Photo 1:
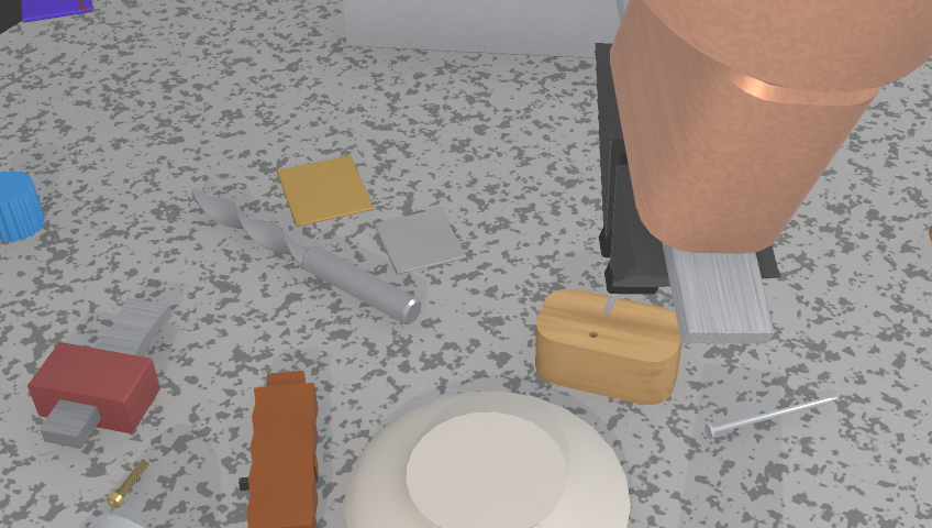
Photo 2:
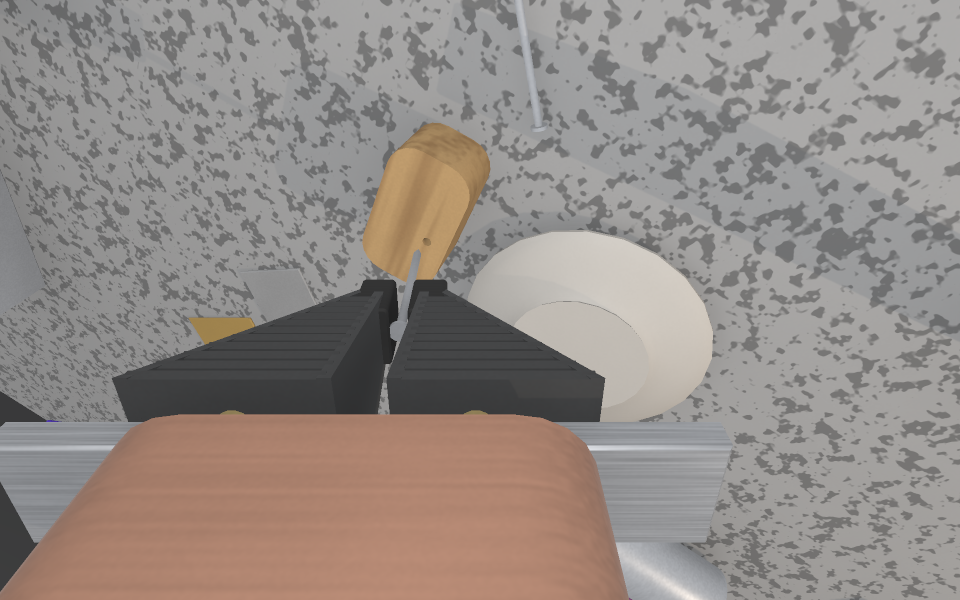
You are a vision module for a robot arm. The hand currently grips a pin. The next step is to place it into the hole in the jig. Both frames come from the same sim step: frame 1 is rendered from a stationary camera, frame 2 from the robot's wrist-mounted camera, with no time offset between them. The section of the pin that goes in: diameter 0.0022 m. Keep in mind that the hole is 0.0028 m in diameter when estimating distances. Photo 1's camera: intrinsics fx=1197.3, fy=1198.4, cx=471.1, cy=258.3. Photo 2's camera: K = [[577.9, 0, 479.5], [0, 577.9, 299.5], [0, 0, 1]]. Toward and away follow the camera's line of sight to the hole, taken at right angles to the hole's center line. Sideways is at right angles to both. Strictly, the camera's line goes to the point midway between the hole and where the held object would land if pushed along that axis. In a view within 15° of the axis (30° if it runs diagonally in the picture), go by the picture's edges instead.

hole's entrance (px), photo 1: [593, 334]
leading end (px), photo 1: [604, 316]
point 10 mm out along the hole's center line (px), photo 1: [594, 311]
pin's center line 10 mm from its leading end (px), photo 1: [612, 299]
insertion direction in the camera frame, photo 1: [0.02, 0.76, 0.65]
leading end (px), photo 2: [418, 249]
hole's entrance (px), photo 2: [426, 241]
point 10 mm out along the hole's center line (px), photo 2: [413, 259]
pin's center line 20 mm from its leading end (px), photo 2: [411, 281]
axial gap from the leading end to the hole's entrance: 8.8 mm
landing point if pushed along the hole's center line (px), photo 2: [429, 234]
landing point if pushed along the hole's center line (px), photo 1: [602, 336]
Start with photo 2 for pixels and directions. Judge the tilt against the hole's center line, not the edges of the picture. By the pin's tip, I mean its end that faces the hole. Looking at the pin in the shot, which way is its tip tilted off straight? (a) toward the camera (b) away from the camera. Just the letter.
b
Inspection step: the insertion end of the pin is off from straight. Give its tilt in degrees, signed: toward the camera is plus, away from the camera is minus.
-18°
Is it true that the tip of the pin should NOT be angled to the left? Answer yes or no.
yes
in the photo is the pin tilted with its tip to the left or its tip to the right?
left
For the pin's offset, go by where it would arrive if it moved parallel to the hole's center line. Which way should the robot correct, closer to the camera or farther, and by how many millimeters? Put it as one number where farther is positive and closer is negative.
+3.0 mm
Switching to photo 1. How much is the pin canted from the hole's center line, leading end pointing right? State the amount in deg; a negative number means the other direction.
-12
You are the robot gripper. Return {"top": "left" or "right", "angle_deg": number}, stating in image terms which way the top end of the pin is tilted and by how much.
{"top": "right", "angle_deg": 12}
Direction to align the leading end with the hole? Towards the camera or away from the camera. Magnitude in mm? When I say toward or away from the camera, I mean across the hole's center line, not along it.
0.5 mm away
